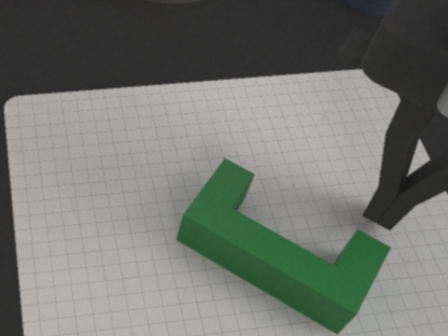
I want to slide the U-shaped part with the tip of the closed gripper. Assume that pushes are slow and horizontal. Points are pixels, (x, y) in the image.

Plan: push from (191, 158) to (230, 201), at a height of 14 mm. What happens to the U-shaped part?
It slides along with almost no turn.
